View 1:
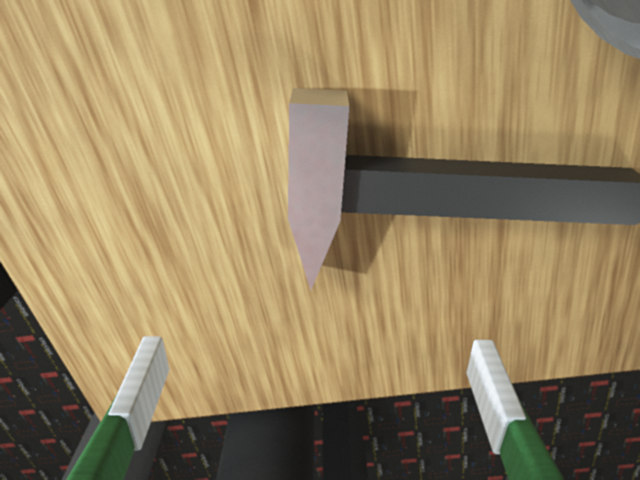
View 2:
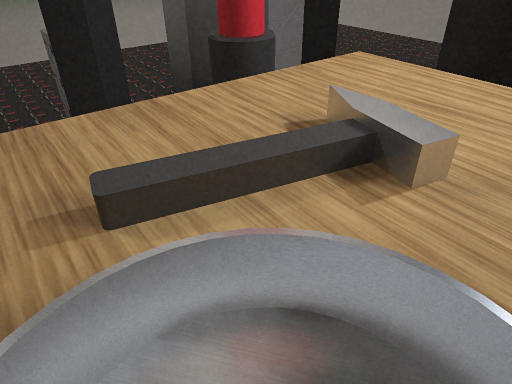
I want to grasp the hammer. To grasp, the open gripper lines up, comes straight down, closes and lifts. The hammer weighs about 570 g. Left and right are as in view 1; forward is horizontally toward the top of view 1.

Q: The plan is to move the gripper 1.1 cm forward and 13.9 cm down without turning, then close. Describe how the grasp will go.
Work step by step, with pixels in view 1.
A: Open fingertips: (238, 139) and (402, 141)
Their height above the table: 1.6 cm
Way in: clear.
The fingers overlap it by 1.2 cm from their tips.
Width at the pads: 2.8 cm
Once gripped, the pads press on it head-on.
Weight: about 570 g
Center of mass: (332, 179), 2.4 cm horizontally from the middle of where it's gripped
The pads can hold that.
Answer: It's held firmly, and lifts cleanly.
